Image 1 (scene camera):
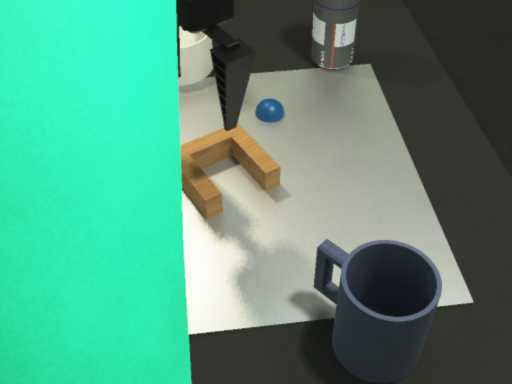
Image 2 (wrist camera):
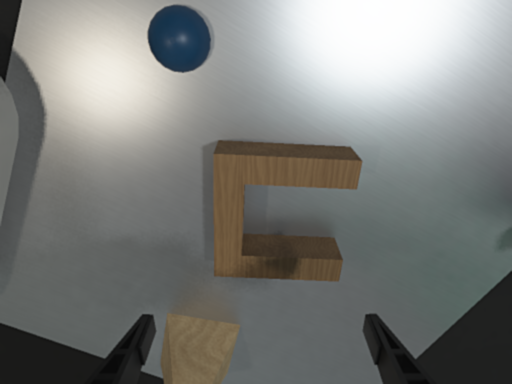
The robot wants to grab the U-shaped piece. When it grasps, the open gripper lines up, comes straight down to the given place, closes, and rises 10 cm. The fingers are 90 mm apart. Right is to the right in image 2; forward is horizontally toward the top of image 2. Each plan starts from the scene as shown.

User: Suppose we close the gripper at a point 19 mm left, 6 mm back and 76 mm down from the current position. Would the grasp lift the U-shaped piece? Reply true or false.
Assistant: true

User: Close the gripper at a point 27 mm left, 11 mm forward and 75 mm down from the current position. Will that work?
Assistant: Yes.

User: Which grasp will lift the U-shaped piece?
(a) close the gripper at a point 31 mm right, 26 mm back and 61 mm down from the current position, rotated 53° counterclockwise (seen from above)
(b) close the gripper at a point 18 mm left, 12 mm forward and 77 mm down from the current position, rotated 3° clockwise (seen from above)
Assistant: (b)

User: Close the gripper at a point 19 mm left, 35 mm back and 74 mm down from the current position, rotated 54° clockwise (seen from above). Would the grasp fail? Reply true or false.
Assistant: true

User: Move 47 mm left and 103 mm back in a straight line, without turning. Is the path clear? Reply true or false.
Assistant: true

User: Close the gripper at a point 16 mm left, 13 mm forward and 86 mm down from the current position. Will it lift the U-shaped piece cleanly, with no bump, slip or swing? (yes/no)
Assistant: yes
